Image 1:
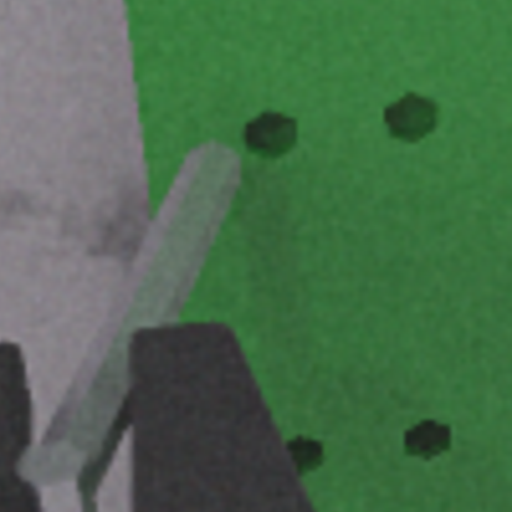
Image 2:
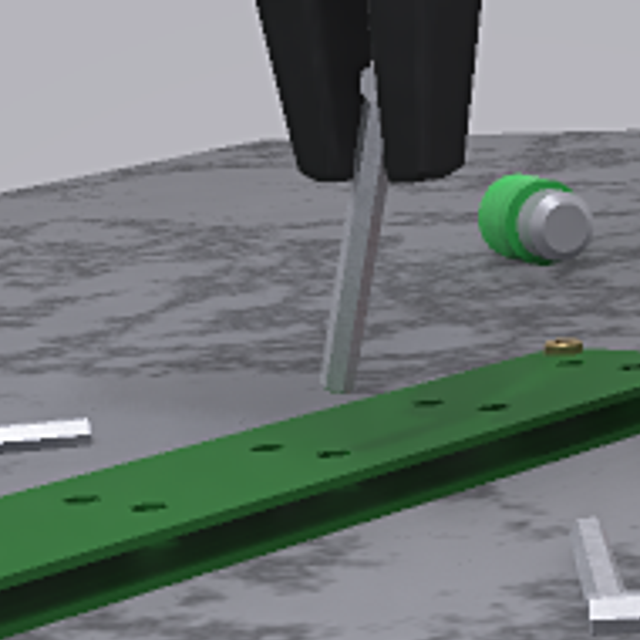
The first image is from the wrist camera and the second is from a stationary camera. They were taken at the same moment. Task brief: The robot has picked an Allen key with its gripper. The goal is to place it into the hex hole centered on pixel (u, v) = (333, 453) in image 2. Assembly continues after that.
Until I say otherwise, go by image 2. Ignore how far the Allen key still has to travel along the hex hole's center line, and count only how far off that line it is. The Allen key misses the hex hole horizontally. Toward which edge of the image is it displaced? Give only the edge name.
right

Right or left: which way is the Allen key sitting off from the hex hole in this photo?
right

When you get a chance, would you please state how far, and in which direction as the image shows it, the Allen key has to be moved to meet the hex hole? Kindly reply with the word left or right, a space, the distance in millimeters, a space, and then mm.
left 1.3 mm

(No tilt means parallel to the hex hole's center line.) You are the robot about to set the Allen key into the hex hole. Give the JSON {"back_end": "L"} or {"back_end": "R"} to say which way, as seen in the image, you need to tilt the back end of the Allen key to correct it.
{"back_end": "L"}

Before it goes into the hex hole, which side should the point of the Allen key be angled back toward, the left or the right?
It should be angled back toward the right.

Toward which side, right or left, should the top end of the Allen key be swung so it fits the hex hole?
left

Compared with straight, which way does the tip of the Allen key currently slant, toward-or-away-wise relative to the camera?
Away from the camera

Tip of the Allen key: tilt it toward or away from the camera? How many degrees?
Toward, 11.5°

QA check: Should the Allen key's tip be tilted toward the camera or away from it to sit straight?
The tip should be tilted 11.5° toward the camera.

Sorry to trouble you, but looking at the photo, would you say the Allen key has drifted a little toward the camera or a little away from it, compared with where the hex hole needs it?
toward
